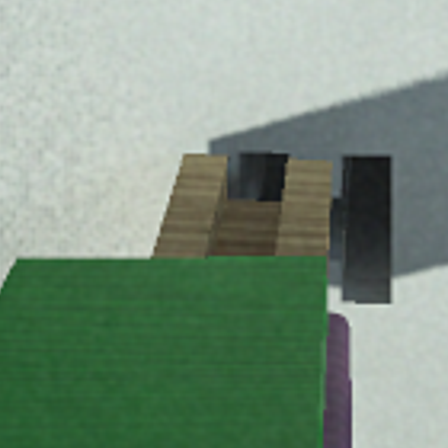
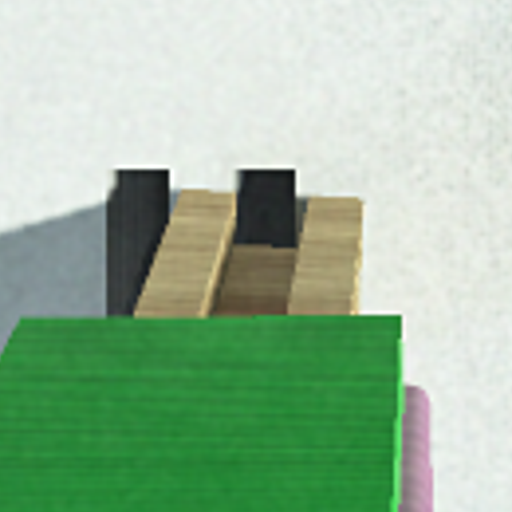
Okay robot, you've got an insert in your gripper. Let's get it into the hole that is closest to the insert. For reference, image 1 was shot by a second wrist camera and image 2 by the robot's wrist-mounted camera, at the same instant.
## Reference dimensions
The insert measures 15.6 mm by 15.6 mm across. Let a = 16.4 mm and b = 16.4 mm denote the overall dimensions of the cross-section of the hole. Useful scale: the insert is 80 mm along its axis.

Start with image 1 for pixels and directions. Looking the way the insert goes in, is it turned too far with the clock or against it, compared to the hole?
With it

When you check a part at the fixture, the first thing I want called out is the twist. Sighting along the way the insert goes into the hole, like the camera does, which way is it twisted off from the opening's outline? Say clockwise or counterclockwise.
clockwise

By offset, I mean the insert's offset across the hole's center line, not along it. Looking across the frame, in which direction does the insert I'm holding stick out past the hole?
To the left.

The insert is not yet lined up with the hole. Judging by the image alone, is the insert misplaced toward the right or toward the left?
Toward the left
